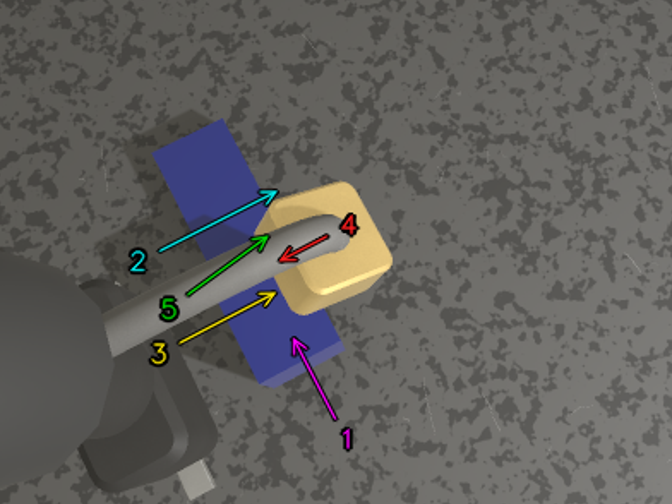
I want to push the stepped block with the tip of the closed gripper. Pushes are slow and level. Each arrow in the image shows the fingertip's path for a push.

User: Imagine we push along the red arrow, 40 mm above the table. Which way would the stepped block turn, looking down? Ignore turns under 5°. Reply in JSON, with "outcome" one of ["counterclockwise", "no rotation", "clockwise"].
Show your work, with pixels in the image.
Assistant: The push goes from (326, 236) to (281, 260).
In the image, it goes mostly left.
The center of mass is at (261, 279). Projected to the push's height, it's at (255, 272).
The push's line passes through the center of mass.
Pushing left, through the center of mass, slides it with almost no turn.
Answer: {"outcome": "no rotation"}
